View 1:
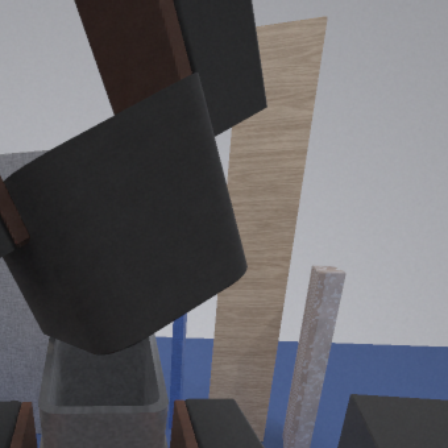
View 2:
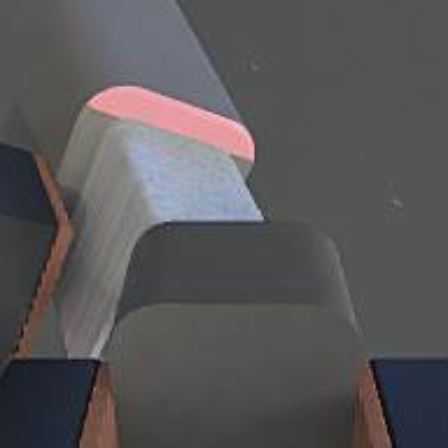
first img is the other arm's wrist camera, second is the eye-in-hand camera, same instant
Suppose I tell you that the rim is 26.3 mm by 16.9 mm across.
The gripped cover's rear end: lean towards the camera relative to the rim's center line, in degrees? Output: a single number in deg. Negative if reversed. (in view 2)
23

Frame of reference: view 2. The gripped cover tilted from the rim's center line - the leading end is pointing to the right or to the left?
Right

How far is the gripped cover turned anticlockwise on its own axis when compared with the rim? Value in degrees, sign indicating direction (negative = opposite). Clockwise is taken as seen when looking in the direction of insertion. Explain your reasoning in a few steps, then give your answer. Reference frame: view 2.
Across its leading end, its midline runs from (138, 356) to (331, 356)
Matched to the rim, that would run from (145, 317) to (319, 392)
So it's rolled about 26° anticlockwise
Answer: 26

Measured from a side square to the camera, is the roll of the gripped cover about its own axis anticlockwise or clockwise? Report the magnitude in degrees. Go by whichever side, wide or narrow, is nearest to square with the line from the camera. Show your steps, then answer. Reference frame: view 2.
Across its leading end, its midline runs from (138, 356) to (331, 356)
Square to the camera, that would run from (138, 356) to (331, 356)
So it's rolled about 0°
Answer: 0 deg
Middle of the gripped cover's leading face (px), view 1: (130, 305)
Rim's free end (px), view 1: (102, 361)
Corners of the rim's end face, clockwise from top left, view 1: (51, 322), (152, 321), (170, 412), (36, 414)
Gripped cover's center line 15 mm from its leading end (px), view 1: (83, 190)
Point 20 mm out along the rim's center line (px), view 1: (100, 206)
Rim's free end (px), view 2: (176, 325)
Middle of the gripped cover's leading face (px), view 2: (235, 356)
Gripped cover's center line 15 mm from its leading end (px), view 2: (235, 431)
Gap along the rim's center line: 7.1 mm
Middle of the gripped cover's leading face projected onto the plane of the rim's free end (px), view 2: (216, 313)
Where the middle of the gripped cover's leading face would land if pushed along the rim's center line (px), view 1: (128, 351)

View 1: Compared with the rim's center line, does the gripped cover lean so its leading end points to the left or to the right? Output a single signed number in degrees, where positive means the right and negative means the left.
24

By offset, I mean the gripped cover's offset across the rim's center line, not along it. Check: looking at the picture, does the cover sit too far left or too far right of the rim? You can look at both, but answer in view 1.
Too far right

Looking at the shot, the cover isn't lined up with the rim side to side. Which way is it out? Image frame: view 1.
Right
